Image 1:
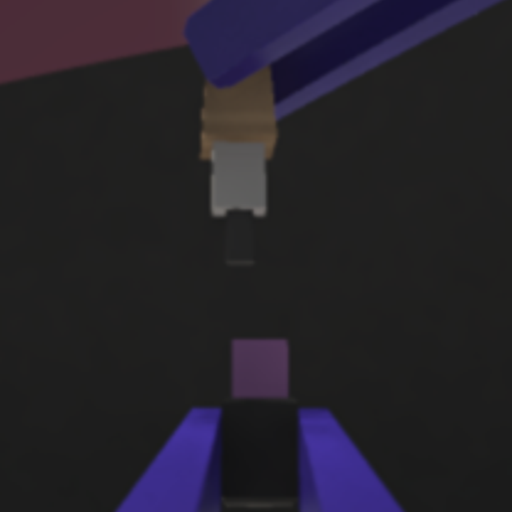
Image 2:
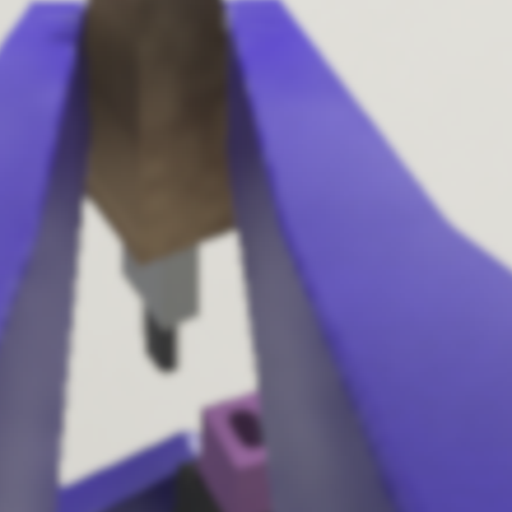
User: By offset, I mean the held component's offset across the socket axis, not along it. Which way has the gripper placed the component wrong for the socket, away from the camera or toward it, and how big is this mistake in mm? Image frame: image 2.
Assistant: Toward the camera, 1 mm.
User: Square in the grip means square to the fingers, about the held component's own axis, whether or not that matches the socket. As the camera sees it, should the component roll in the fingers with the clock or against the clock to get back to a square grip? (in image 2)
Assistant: with the clock
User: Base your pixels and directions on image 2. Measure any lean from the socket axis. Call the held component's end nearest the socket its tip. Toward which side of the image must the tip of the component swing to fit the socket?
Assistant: Left
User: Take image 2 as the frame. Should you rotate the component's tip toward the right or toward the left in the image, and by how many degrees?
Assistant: Toward the left, 3°
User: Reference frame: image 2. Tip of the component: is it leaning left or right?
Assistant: Right.
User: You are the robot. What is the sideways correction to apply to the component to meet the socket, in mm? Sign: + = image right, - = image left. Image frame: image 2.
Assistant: +8 mm
